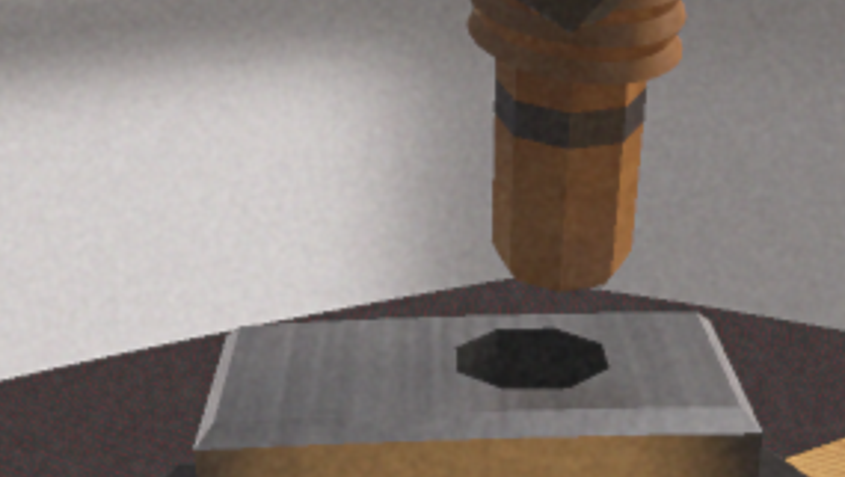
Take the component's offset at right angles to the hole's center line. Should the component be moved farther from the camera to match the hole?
No
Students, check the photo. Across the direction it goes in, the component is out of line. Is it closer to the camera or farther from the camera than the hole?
Farther
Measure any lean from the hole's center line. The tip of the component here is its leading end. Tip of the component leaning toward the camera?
No
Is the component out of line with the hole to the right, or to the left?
right
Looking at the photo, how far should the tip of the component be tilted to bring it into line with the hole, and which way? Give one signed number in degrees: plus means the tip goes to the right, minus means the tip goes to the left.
2°
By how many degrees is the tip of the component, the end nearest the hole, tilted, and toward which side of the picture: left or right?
2° to the left
